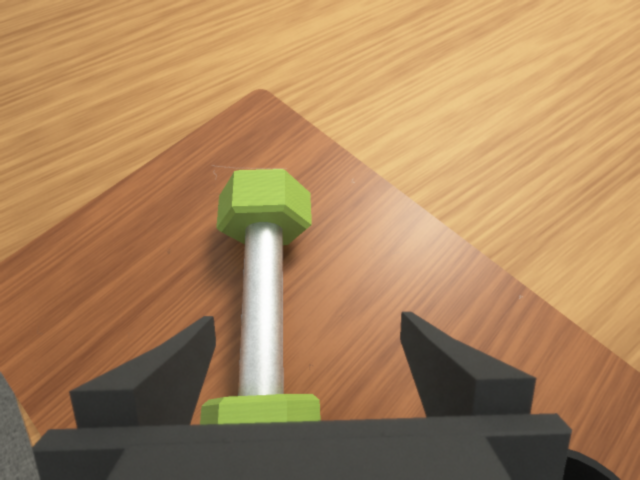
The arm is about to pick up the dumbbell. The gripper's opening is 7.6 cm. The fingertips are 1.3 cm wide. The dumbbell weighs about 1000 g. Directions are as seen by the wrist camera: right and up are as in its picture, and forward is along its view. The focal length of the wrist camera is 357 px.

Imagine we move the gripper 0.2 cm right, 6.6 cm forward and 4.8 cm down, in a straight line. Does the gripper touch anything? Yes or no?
Yes

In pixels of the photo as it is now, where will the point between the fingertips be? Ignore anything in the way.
[315, 381]
